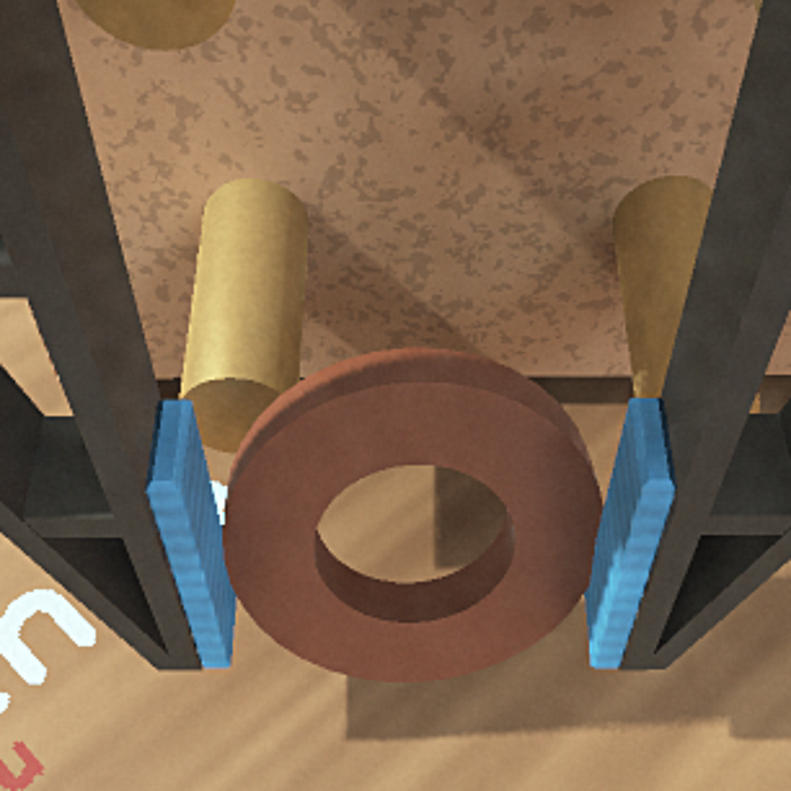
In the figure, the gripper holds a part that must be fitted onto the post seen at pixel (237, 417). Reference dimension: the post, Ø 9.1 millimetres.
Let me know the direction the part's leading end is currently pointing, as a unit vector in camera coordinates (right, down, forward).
[-0.05, -0.66, 0.75]
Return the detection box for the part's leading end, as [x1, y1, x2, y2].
[226, 346, 593, 641]
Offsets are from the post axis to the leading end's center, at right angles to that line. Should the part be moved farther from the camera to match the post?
No
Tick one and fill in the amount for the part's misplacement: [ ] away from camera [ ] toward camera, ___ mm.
Away from camera, 2.0 mm
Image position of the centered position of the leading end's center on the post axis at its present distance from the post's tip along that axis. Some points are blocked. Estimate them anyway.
x=231, y=483
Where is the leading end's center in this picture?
x=410, y=508
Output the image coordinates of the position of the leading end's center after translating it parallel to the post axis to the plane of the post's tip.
x=410, y=443
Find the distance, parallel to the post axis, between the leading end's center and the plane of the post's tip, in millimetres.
6.4 mm
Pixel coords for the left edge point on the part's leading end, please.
x=226, y=503
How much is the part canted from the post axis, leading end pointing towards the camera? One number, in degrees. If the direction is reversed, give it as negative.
-18
